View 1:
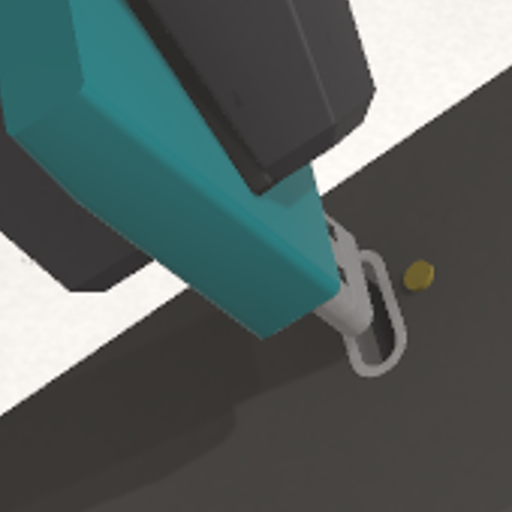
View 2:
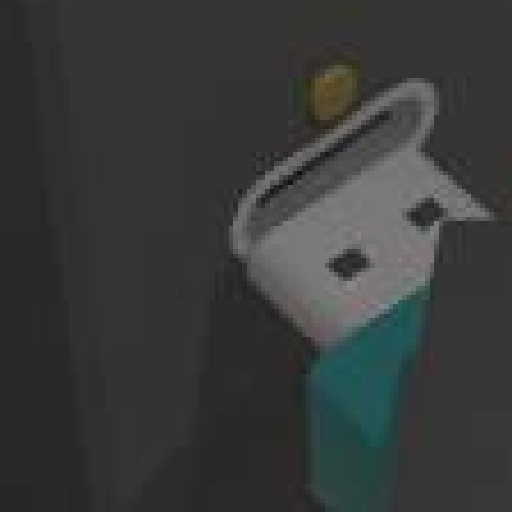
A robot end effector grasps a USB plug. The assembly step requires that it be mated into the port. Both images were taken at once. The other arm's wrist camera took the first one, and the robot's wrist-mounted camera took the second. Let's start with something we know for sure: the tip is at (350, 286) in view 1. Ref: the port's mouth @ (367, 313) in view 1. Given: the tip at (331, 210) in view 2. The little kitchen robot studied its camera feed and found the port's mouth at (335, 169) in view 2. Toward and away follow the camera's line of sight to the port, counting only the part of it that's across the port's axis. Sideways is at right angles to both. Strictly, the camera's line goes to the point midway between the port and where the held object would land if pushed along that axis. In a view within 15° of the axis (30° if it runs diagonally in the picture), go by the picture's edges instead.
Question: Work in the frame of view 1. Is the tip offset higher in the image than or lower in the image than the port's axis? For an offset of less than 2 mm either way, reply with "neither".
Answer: neither
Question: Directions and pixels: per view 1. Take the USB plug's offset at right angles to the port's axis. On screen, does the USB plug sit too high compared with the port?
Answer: Yes
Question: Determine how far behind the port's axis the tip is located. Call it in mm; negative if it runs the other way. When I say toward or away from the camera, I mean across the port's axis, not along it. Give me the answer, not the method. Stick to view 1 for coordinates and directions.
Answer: 1
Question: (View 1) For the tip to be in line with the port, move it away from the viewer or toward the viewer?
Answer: Toward
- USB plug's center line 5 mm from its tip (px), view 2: (417, 290)
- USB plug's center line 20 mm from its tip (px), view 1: (155, 131)
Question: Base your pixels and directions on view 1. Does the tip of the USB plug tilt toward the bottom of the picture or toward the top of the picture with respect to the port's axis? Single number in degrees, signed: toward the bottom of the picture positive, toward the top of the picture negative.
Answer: 0
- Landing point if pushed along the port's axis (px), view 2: (306, 187)
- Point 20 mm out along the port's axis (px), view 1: (174, 160)
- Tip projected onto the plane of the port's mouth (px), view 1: (363, 296)
